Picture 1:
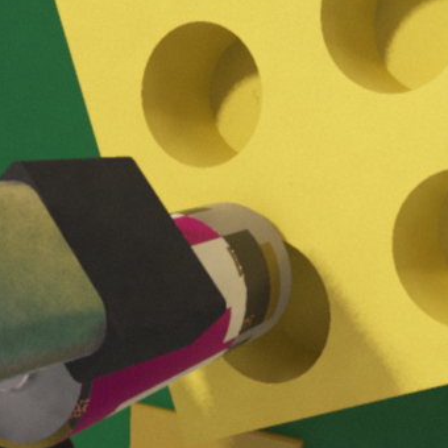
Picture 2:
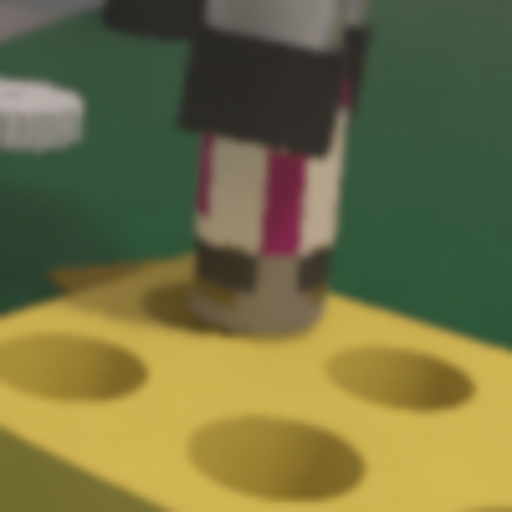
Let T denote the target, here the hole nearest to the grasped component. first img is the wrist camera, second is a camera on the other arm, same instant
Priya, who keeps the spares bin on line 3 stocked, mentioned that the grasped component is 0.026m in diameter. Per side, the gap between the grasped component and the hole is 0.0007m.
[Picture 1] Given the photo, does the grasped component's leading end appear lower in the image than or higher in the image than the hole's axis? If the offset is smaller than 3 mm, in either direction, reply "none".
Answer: higher
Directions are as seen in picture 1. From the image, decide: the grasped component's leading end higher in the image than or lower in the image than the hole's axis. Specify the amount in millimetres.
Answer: 8.7 mm higher
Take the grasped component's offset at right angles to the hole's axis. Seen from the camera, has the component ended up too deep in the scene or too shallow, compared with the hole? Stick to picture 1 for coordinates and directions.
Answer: Too deep
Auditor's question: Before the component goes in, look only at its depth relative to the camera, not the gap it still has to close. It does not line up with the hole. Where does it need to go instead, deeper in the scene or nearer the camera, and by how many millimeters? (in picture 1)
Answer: Nearer the camera, 3.2 mm
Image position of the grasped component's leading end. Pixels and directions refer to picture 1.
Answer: (229,271)
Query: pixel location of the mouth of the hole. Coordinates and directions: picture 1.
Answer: (264,309)
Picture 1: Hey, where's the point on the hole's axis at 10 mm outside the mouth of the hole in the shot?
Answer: (232,322)
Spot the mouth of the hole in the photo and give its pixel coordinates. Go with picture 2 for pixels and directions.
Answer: (209,308)
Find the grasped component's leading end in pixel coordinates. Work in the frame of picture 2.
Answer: (258,307)
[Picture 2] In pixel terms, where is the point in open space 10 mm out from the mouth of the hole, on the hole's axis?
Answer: (216,260)
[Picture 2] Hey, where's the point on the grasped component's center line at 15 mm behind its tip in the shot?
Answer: (264,233)
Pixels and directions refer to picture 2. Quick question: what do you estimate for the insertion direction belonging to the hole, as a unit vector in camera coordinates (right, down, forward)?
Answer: [-0.10, 0.98, 0.18]
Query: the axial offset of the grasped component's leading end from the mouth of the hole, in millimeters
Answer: 2.2
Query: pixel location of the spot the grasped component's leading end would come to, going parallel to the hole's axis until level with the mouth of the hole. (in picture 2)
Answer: (256,317)
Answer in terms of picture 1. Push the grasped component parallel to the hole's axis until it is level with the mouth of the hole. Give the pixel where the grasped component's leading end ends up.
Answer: (236,269)
